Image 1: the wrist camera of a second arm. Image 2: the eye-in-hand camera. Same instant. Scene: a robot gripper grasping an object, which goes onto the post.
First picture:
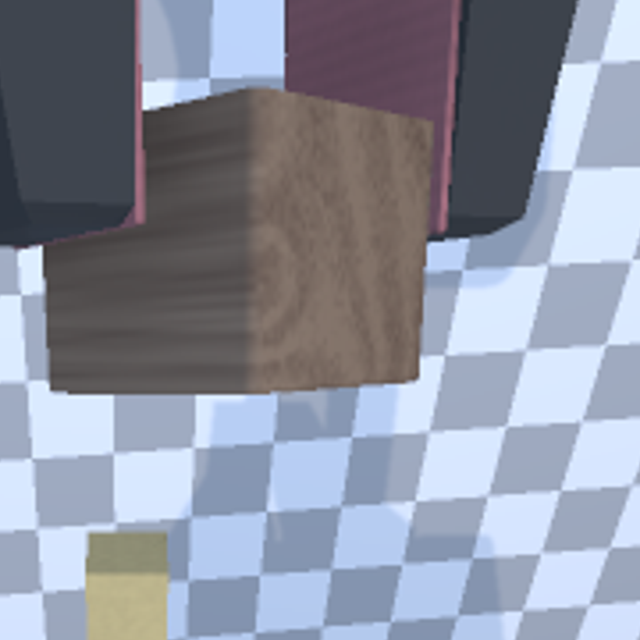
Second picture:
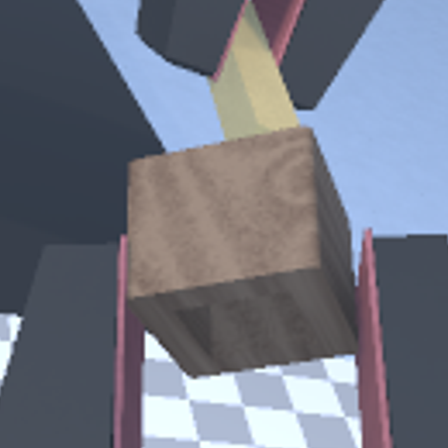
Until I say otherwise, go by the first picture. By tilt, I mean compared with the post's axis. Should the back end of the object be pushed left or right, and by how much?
Right, 3°
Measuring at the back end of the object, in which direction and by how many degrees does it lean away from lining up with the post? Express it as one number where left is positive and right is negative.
+3°
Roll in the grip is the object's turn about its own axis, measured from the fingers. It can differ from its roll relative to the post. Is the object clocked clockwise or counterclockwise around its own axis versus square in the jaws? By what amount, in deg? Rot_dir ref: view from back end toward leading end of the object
16° counterclockwise
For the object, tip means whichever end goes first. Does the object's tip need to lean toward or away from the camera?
It needs to lean away from the camera.
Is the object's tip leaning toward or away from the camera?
It's leaning toward the camera.
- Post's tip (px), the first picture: (126, 551)
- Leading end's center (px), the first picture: (233, 387)
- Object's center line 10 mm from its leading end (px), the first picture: (234, 225)
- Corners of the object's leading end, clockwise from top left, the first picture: (43, 393), (218, 382), (423, 382), (254, 395)
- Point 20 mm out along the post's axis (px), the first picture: (126, 287)
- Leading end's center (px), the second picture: (244, 193)
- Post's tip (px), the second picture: (270, 155)
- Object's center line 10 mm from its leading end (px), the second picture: (247, 278)
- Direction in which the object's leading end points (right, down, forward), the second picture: [-0.03, -0.88, 0.47]
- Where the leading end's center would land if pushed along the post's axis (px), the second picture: (222, 119)
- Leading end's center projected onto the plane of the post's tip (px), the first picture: (221, 567)
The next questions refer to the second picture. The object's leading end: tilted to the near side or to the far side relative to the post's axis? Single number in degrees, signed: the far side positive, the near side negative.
-18
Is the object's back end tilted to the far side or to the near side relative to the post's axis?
Far side
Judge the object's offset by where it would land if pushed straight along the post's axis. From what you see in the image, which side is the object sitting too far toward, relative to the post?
The left
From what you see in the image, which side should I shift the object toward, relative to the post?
The right
